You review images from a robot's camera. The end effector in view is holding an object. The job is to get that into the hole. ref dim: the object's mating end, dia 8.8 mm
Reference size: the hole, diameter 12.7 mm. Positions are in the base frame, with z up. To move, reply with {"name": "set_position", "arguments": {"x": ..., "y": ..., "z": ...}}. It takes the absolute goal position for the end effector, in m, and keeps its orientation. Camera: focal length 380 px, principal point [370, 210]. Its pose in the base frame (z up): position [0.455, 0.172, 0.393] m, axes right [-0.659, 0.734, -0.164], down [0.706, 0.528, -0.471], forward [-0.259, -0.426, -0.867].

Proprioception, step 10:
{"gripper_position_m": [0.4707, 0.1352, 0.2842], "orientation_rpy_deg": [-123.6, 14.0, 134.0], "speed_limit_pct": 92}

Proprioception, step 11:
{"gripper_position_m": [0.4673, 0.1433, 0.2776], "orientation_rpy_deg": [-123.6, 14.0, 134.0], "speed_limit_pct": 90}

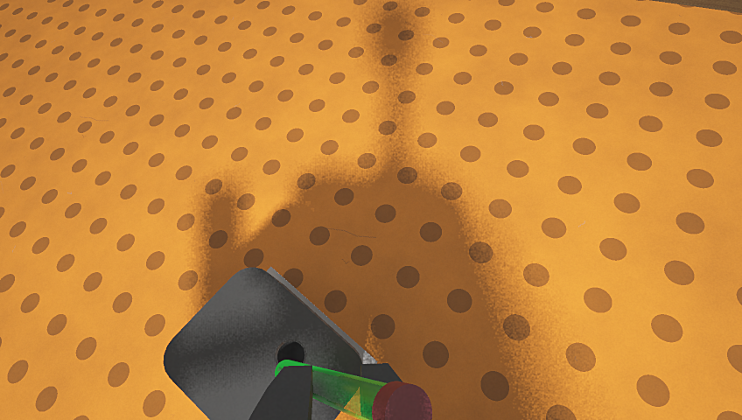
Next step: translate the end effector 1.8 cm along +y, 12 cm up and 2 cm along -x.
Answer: {"name": "set_position", "arguments": {"x": 0.4473, "y": 0.1613, "z": 0.3976}}
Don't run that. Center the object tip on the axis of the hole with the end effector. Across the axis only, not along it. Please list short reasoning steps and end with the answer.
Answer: Now at [0.4673, 0.1433, 0.2776]
Move by [-0.0022, -0.0048, 0.0013]
x: 0.4673 - 0.0022 = 0.4651
y: 0.1433 - 0.0048 = 0.1385
z: 0.2776 + 0.0013 = 0.2789
Answer: {"name": "set_position", "arguments": {"x": 0.4651, "y": 0.1385, "z": 0.2789}}
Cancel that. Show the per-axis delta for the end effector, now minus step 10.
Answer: [-0.0034, 0.0081, -0.0066]
